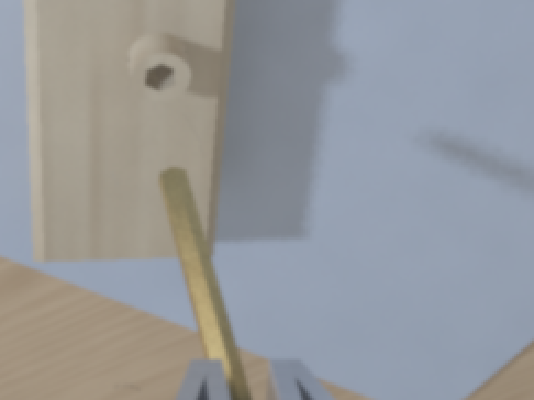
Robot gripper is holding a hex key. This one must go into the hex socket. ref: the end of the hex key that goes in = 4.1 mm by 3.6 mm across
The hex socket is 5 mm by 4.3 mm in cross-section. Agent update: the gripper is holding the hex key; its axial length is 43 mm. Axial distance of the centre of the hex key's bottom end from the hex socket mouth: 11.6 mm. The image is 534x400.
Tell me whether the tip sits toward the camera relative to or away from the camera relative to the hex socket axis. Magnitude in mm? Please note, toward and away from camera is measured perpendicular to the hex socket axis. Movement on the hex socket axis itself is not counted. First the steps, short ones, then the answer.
Tip at [171, 173], hex socket at [160, 77]
Gap along the axis ≈ 11.6 mm
Pushed straight in, it lands at [162, 118]
Its miss has a component of 40.4 px away from the camera
Scale that way ≈ 5.51 px/mm
Offset = 40.4 / 5.51 = 7.3 mm
Answer: Away, 7.3 mm
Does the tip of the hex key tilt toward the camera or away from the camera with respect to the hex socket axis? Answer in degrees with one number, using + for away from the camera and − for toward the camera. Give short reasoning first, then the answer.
If it were straight, the hex key would be seen about 43° from end-on
It's seen about 59° from end-on
Its tail end leans 59 - 43 = 16° away from the camera, so its tip points toward the camera
Answer: -16
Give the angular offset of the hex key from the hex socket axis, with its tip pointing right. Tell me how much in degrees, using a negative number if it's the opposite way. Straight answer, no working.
-5
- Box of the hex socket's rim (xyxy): [145, 64, 176, 90]
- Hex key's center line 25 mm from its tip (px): [221, 355]
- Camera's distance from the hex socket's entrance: 14.6 cm
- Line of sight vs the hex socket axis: 38°
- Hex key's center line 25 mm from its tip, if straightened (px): [197, 327]
